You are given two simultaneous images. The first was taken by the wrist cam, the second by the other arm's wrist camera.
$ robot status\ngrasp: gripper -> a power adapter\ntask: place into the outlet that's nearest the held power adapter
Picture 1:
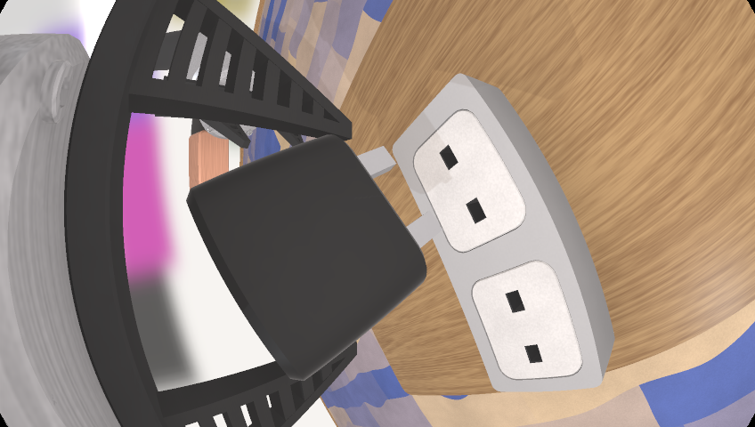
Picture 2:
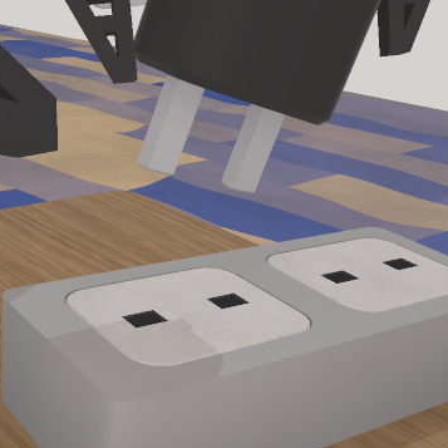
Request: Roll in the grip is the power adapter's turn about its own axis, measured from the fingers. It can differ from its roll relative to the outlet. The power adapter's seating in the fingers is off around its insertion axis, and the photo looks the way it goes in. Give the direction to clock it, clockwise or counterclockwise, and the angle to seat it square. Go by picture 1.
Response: clockwise, 25°

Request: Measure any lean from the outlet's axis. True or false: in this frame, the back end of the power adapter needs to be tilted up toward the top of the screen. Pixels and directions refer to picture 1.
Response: True

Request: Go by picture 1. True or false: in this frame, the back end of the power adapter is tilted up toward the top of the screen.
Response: False

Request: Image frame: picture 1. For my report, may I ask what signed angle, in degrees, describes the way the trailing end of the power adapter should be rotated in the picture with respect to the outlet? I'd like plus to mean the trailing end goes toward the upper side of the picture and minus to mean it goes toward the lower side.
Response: +15°

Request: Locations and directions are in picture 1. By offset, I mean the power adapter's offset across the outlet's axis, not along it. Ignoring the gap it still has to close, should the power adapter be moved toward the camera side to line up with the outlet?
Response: No

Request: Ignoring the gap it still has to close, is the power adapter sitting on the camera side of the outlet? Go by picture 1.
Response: Yes

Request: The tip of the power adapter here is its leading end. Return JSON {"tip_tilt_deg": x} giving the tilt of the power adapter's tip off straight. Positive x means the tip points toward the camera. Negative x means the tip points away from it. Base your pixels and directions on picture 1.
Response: {"tip_tilt_deg": -3}

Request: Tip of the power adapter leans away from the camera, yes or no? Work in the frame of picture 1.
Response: Yes

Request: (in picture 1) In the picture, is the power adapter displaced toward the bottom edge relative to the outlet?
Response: No
